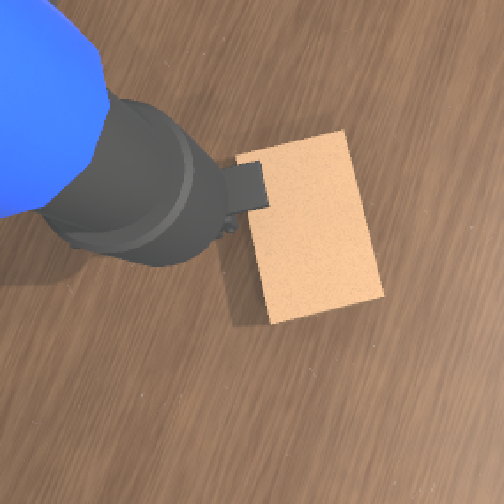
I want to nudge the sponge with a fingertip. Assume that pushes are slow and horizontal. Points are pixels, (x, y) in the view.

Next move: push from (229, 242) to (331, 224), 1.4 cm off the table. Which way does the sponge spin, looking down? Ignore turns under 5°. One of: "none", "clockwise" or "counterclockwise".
none
